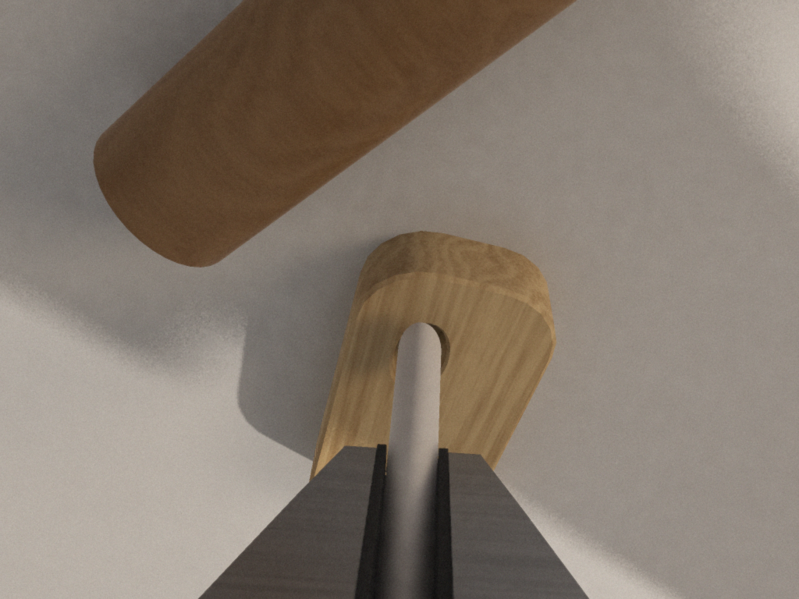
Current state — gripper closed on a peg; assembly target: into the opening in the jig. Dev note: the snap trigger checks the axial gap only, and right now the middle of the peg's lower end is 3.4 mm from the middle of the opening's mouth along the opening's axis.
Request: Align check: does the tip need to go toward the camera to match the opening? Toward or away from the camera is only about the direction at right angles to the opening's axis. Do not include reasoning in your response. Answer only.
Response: no
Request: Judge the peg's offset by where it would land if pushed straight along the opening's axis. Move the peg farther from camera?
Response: Yes
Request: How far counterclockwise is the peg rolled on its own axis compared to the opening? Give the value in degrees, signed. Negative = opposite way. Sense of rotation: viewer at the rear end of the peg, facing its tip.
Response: +12
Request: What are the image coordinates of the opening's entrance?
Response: [419, 358]
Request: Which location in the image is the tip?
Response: [419, 349]
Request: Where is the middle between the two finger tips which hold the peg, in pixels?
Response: [410, 482]
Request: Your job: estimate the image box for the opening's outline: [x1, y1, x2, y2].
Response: [392, 325, 446, 388]
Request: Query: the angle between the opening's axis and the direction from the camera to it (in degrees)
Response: 43°
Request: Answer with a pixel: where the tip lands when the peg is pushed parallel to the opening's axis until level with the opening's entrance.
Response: [420, 336]
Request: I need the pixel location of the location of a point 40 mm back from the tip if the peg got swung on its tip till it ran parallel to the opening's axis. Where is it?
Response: [407, 563]
